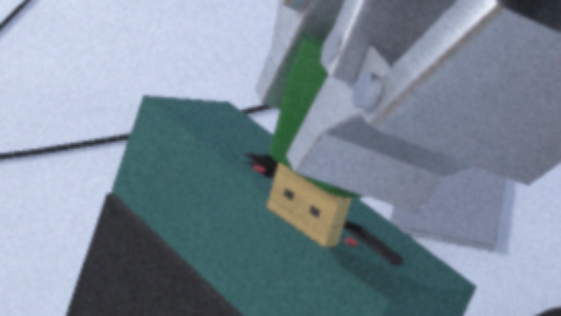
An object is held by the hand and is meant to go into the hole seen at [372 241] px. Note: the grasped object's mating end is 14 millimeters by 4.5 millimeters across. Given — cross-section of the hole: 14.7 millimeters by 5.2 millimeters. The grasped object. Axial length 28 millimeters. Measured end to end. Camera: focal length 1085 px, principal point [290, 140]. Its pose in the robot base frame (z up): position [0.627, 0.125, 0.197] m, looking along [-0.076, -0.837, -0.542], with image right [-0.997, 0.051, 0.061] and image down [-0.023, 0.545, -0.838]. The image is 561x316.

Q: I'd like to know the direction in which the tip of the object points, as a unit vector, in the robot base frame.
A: [0.21, 0.24, -0.95]
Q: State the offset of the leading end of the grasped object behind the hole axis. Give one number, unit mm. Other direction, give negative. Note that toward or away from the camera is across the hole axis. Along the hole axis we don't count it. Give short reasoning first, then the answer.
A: Tip at [305, 226], hole at [372, 241]
Gap along the axis ≈ 2.8 mm
Pushed straight in, it lands at [298, 241]
Its miss has a component of 28.5 px toward the viewer
Scale that way ≈ 2.27 px/mm
Offset = 28.5 / 2.27 = 12.6 mm
So: -12.6
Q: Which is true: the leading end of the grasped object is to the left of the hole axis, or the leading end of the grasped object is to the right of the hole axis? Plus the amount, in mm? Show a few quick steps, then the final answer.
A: Tip at [305, 226], hole at [372, 241]
Gap along the axis ≈ 2.8 mm
Pushed straight in, it lands at [298, 241]
Its miss has a component of 67.7 px to the left
Scale that way ≈ 6.15 px/mm
Offset = 67.7 / 6.15 = 11.0 mm
So: 11.0 mm left
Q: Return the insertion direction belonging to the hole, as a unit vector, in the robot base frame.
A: [0.30, 0.21, -0.93]
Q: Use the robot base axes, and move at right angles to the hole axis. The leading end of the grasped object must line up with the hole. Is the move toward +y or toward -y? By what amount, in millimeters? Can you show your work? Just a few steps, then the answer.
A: Move to the right ≈ 11.0 mm, along [-0.92, 0.32, -0.22]
Move away from the viewer ≈ 12.6 mm, along [-0.25, -0.92, -0.29]
y: 11.0 × 0.32 + 12.6 × -0.92 = -8.1 mm
So: 8.1 mm -y
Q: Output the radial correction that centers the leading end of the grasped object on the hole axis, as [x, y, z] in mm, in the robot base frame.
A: [-13.3, -8.1, -6.1]
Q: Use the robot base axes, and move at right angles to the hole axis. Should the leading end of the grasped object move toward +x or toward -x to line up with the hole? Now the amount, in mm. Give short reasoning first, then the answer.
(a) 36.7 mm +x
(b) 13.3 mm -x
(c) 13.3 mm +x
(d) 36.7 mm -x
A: Move to the right ≈ 11.0 mm, along [-0.92, 0.32, -0.22]
Move away from the viewer ≈ 12.6 mm, along [-0.25, -0.92, -0.29]
x: 11.0 × -0.92 + 12.6 × -0.25 = -13.3 mm
So: b
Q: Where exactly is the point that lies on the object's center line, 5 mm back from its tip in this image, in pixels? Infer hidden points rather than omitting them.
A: [313, 197]
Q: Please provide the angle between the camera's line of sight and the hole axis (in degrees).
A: 69
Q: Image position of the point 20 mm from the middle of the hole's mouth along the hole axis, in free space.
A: [417, 135]
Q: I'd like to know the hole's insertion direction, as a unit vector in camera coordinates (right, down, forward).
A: [-0.34, 0.89, 0.30]
